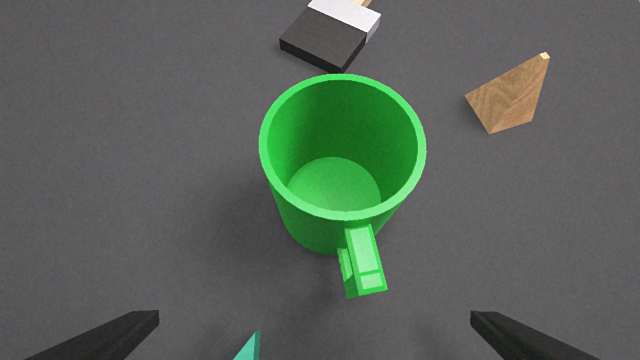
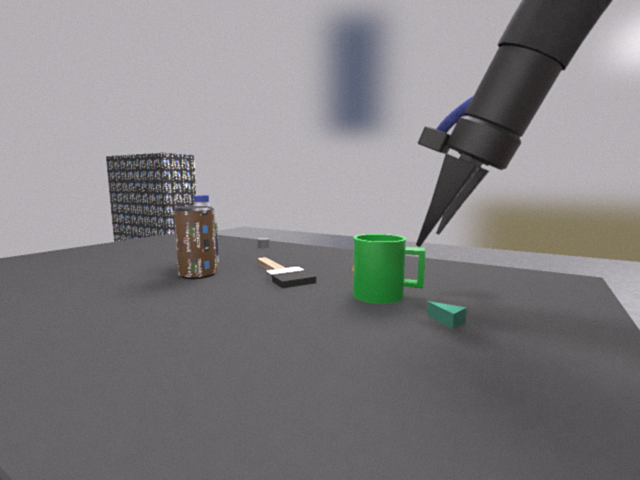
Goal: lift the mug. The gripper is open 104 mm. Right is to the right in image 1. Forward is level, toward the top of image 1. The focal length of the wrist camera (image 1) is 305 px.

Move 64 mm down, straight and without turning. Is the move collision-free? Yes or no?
Yes

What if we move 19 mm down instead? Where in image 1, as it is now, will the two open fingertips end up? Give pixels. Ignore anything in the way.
(182, 315) and (447, 315)

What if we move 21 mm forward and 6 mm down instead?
(178, 255) and (450, 256)
